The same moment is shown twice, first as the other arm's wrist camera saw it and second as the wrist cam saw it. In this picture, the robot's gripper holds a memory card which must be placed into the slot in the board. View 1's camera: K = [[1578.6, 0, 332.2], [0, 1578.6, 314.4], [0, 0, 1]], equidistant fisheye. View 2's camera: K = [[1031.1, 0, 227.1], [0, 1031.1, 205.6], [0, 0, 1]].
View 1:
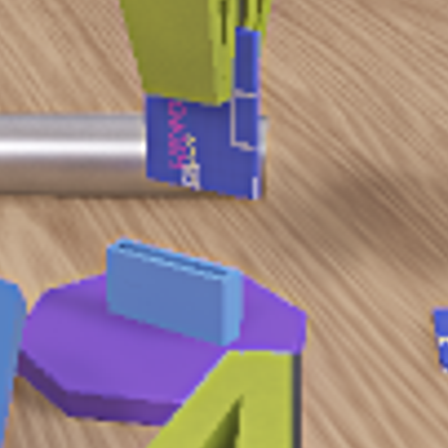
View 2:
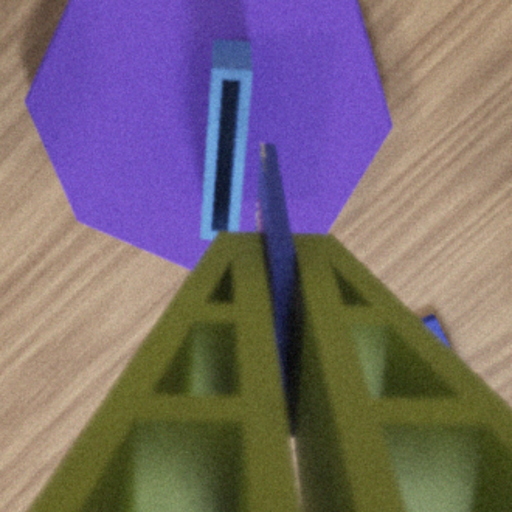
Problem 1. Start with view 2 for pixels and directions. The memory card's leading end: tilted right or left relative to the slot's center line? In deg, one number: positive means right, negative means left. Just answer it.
-1
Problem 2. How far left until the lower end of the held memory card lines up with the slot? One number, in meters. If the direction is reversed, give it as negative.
0.005
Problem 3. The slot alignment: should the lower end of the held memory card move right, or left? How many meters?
0.005 m left
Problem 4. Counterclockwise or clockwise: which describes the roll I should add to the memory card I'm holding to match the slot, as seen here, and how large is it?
Clockwise, 2°.
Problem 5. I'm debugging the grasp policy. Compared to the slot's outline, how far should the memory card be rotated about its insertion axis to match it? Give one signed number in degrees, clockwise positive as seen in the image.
2°
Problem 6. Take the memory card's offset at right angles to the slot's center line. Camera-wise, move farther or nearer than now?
Nearer
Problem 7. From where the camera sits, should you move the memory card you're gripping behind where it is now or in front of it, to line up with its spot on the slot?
In front
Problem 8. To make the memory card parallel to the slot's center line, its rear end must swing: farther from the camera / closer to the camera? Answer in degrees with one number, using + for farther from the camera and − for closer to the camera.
2
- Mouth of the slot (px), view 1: [172, 258]
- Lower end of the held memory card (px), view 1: [202, 187]
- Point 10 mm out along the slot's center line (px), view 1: [171, 211]
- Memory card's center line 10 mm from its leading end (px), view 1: [201, 137]
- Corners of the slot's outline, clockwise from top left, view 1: [116, 246], [124, 242], [229, 271], [221, 276]
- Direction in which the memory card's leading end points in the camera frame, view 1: [-0.01, 0.91, 0.42]
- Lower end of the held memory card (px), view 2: [263, 223]
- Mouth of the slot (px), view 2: [225, 158]
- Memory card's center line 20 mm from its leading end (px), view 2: [271, 295]
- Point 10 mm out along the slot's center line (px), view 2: [225, 187]
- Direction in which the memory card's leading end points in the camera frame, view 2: [-0.02, -0.42, 0.91]
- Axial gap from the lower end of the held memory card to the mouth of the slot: 0.014 m
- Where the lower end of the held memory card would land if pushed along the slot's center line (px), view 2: [260, 181]
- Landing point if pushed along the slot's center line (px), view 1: [203, 252]
